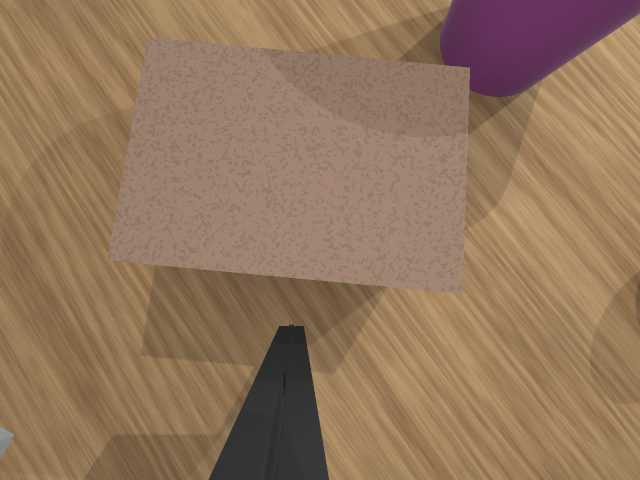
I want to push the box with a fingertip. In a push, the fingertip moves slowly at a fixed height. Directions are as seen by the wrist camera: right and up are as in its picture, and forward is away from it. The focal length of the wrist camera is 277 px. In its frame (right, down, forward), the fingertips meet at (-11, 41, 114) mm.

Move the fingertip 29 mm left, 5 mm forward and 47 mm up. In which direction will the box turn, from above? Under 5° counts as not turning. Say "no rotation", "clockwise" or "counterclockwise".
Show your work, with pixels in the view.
The push goes from (292, 339) to (226, 226).
In the view, it goes mostly up.
The center of mass is at (303, 195). Projected to the push's height, it's at (305, 206).
The push's line passes left of the center of mass.
Pushing up, left of the center of mass, turns it clockwise.
Answer: clockwise

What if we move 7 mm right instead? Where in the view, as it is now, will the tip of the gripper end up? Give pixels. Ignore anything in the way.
(309, 339)

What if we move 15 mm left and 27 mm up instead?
(255, 274)
